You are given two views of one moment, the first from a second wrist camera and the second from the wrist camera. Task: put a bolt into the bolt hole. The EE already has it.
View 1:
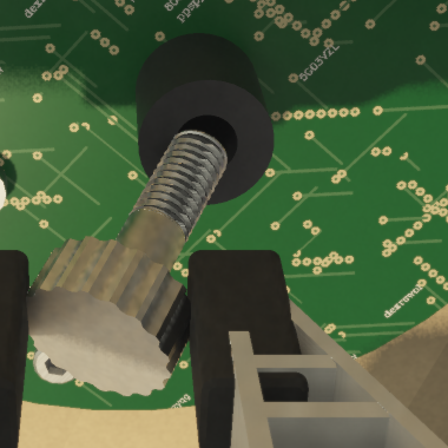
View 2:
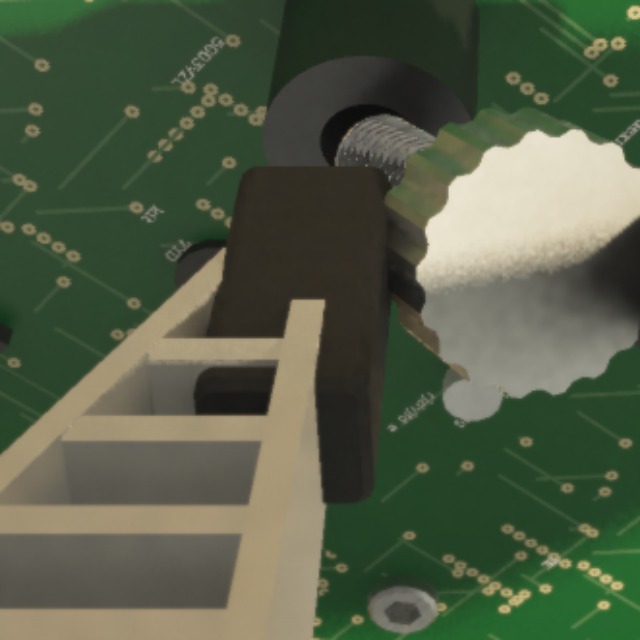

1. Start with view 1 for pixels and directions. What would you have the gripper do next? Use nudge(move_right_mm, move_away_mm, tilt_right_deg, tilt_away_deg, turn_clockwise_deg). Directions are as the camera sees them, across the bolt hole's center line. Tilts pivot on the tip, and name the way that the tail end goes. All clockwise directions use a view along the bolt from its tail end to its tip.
nudge(0.6, 0.1, 28, -18, 0)
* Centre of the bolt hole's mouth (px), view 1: [206, 144]
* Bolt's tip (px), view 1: [200, 151]
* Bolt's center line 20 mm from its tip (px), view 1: [116, 302]
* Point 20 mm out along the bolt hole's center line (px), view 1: [223, 239]
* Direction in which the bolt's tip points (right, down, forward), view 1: [0.41, -0.71, 0.57]
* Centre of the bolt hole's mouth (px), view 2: [369, 144]
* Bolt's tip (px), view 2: [378, 159]
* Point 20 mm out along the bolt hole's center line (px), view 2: [346, 360]
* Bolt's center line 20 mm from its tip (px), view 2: [508, 241]
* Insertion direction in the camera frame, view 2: [0.00, -0.60, 0.80]
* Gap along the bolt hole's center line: 2 mm
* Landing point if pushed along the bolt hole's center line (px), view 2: [379, 143]
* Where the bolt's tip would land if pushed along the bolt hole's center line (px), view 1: [199, 144]
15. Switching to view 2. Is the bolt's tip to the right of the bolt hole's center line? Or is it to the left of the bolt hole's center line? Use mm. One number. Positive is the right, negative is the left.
+1
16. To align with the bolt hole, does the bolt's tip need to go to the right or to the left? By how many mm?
Left, 1 mm
